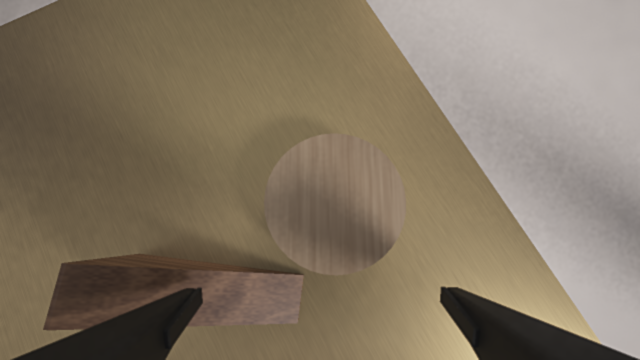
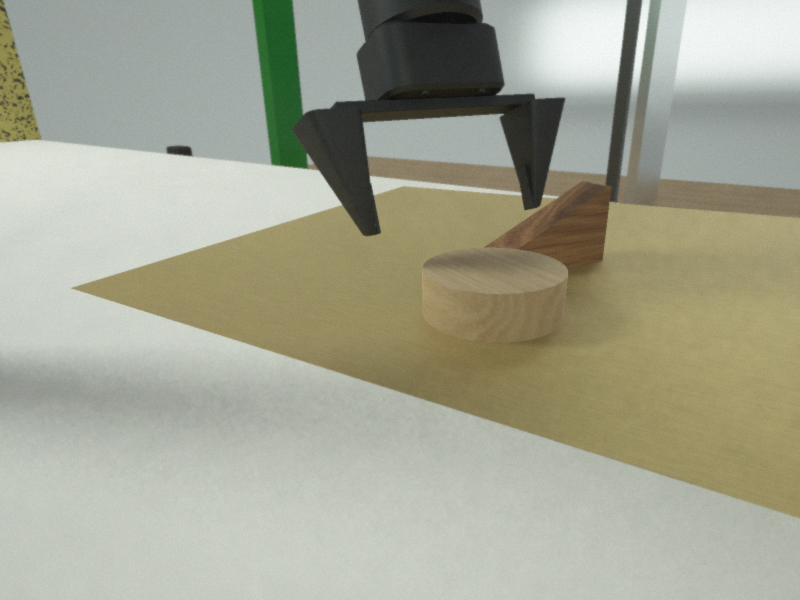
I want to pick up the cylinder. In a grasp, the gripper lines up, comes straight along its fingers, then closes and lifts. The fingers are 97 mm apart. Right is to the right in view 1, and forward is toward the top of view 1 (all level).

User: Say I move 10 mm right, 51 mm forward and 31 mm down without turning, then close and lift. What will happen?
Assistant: It's held firmly, and lifts cleanly.
